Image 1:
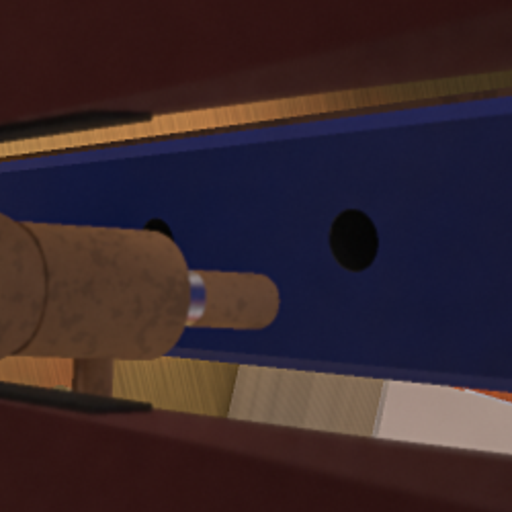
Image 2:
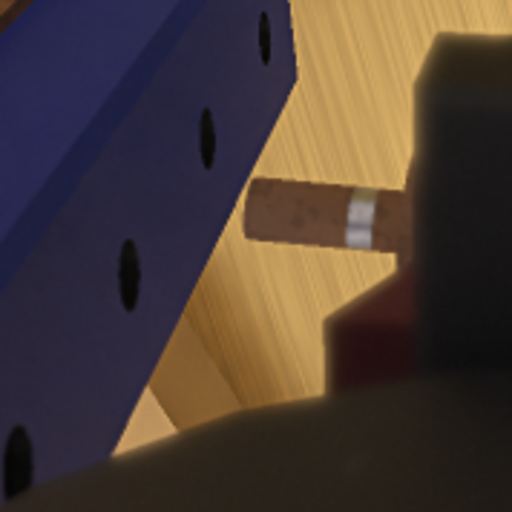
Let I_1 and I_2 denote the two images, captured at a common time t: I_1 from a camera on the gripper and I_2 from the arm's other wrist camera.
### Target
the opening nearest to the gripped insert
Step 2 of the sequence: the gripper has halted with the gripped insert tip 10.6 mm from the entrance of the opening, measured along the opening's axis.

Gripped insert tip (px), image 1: (259, 301)
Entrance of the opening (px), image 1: (353, 240)
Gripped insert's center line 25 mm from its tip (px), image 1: (40, 290)
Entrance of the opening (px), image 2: (129, 275)
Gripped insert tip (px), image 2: (250, 208)
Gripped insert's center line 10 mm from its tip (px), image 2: (368, 219)
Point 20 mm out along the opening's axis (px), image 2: (365, 263)
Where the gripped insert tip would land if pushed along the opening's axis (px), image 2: (125, 213)
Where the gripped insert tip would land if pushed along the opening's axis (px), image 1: (347, 291)

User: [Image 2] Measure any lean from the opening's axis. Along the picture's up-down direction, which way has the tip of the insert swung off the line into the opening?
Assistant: Upward

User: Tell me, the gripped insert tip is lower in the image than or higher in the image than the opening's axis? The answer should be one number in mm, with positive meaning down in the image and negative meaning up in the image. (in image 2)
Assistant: -5.2

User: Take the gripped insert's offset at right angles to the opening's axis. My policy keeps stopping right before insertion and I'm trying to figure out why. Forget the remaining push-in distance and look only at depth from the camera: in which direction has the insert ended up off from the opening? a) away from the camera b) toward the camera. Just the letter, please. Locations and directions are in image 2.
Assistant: b

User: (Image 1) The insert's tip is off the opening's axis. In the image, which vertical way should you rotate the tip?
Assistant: Up

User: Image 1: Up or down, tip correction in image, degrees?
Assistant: Up 8°
